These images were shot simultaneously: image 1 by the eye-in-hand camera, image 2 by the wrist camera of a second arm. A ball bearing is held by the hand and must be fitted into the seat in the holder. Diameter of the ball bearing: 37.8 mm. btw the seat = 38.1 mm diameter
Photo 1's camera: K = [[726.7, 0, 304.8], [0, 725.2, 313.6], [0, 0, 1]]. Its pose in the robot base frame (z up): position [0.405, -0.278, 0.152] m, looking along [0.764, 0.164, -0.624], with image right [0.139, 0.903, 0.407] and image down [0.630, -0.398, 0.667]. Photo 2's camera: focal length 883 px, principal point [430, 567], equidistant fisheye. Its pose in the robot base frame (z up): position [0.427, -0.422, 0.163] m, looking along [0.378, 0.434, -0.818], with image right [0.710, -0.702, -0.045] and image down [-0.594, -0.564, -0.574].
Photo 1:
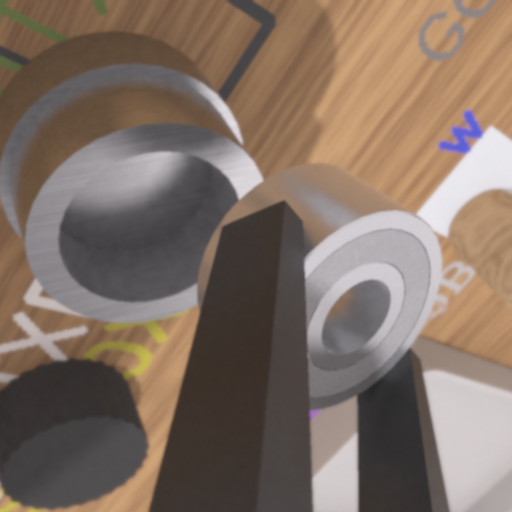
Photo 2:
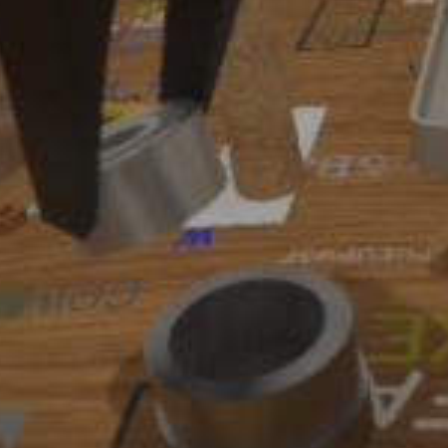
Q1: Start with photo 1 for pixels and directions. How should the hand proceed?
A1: Swing the ball bearing's back end 13° to the left and 2° further from the camera, pivoting on its leading end. Shift the ball bearing 20 mm to the left and 4 mm further from the camera. Then push it straight in.
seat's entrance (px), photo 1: [154, 232]
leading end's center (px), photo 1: [290, 262]
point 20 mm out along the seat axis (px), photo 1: [183, 295]
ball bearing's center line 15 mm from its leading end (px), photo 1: [342, 306]
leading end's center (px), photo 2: [150, 210]
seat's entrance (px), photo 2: [246, 326]
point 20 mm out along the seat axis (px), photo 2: [229, 257]
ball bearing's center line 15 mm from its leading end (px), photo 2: [124, 153]
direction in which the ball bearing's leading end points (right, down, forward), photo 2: [0.25, 0.64, 0.73]
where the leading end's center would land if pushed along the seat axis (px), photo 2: [179, 309]
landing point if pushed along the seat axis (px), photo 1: [233, 173]
